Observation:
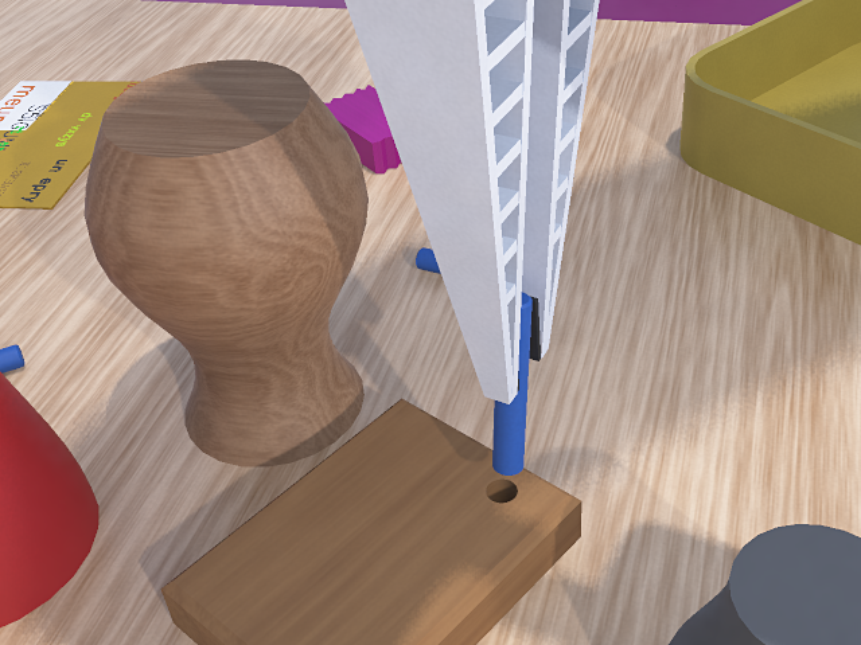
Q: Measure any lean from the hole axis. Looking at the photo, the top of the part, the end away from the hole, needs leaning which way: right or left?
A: left

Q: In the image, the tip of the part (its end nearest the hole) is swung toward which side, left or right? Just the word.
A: left

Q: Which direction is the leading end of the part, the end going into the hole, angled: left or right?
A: left

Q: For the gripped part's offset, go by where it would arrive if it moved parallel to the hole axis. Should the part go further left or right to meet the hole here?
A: left

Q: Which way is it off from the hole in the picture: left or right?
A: Right

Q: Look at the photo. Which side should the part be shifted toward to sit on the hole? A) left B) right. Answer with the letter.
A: A

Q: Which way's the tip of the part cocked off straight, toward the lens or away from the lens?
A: Toward
